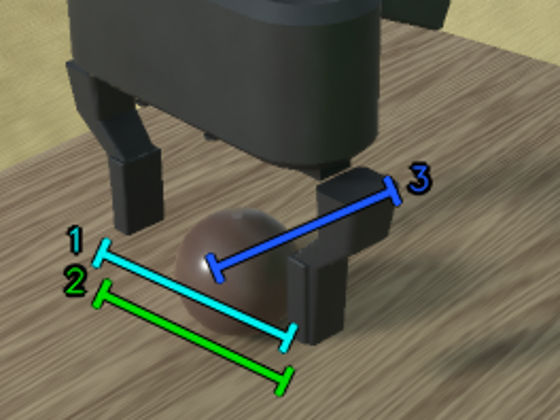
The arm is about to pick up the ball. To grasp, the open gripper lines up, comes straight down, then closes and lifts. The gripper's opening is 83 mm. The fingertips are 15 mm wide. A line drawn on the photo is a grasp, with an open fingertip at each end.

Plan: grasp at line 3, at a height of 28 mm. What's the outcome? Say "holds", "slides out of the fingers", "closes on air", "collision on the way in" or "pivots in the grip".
collision on the way in
